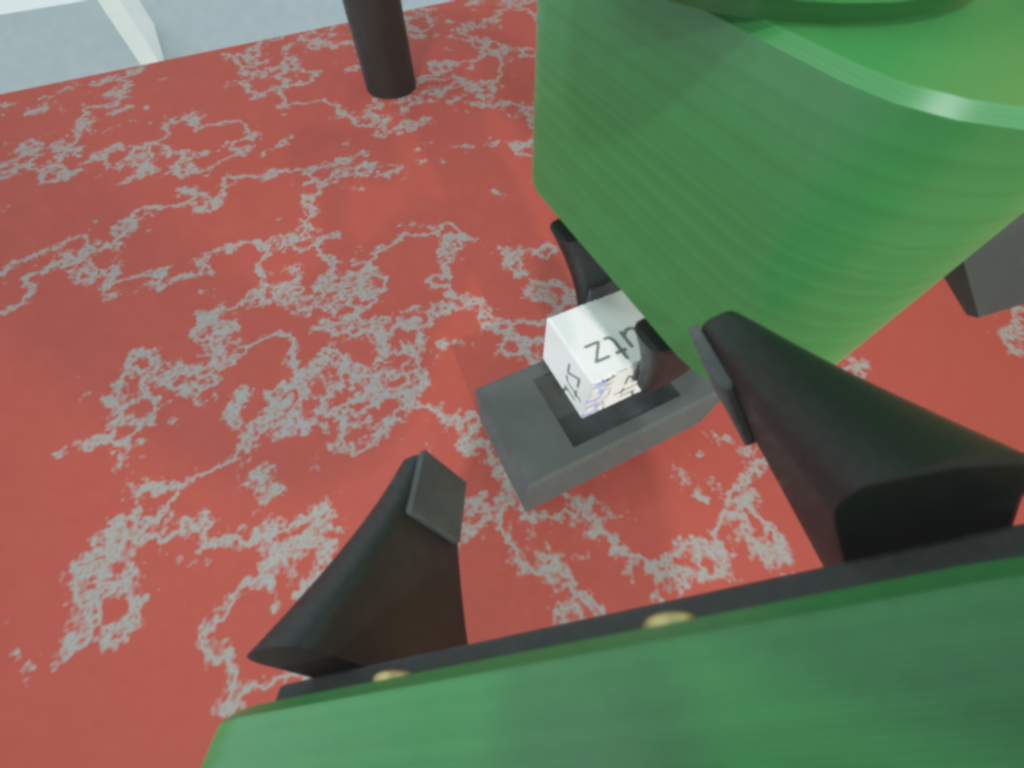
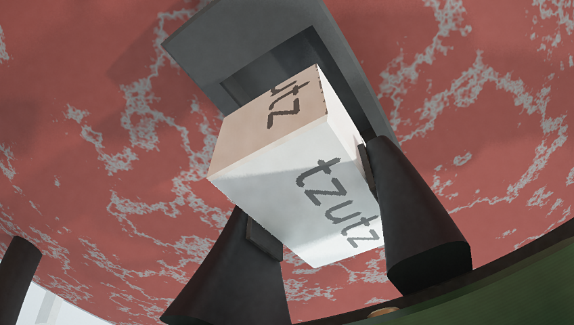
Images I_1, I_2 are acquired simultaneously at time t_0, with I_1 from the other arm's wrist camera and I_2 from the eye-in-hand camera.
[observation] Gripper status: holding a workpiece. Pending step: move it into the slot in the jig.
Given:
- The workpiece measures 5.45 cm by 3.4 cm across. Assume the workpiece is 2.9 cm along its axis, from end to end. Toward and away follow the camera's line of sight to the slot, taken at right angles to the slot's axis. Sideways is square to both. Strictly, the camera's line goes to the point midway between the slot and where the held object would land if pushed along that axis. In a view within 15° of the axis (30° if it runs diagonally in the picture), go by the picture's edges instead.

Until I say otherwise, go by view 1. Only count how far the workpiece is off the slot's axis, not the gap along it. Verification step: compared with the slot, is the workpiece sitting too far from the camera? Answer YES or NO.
NO
